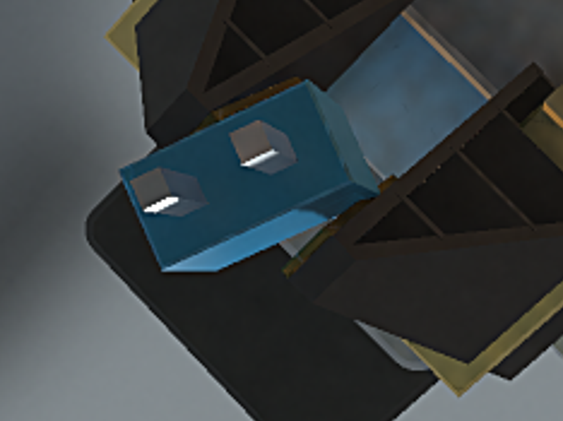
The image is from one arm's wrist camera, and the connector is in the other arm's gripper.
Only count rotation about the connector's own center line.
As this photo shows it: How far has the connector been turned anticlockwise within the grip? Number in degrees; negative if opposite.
-20
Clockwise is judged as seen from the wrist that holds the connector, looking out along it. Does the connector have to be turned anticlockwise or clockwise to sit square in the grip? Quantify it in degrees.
Clockwise, 20°
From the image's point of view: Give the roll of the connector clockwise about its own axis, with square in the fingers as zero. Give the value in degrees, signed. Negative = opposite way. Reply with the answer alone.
+20
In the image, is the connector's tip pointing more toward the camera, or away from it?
Toward
